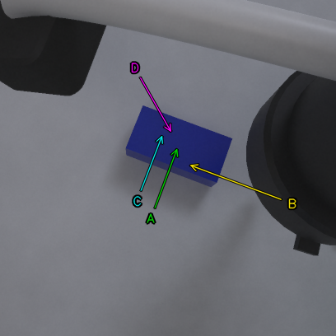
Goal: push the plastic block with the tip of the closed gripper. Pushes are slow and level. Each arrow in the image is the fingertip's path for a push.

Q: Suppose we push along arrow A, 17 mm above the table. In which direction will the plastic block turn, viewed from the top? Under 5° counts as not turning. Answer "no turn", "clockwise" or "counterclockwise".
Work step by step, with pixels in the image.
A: The push goes from (154, 208) to (176, 149).
In the image, it goes mostly up.
The center of mass is at (177, 147).
The push's line passes through the center of mass.
Pushing up, through the center of mass, slides it with almost no turn.
Answer: no turn
